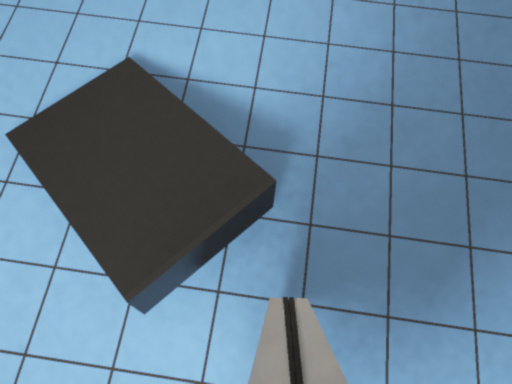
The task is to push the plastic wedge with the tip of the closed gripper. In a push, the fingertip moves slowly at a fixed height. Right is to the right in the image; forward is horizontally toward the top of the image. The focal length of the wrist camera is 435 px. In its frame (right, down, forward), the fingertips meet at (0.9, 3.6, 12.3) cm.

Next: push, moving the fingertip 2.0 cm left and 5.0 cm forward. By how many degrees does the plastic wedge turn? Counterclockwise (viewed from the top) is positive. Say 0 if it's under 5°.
23
